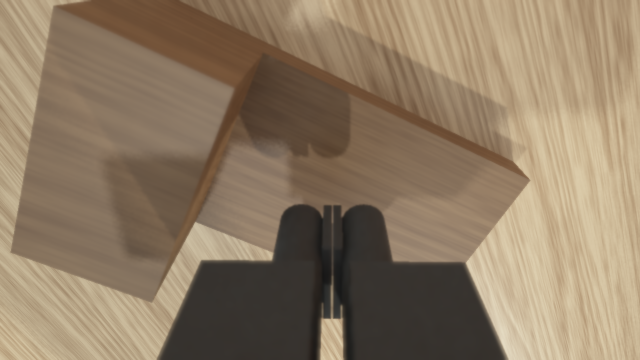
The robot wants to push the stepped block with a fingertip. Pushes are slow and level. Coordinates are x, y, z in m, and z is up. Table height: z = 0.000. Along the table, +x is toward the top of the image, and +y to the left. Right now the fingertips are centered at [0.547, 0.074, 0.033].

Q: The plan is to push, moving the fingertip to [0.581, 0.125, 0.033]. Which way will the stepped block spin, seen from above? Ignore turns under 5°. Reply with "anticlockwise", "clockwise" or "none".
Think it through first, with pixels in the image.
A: The push goes from [332, 238] to [118, 114].
In the image, it goes mostly left.
The center of mass is at [247, 161]. Projected to the push's height, it's at [236, 185].
The push's line passes through the center of mass.
Pushing left, through the center of mass, slides it with almost no turn.
Answer: none

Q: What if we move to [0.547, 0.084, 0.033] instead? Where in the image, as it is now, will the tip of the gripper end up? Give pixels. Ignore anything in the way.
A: [292, 237]

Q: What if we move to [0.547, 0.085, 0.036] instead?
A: [288, 245]

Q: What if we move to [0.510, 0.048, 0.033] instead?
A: [414, 338]

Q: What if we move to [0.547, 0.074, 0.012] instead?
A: [332, 200]
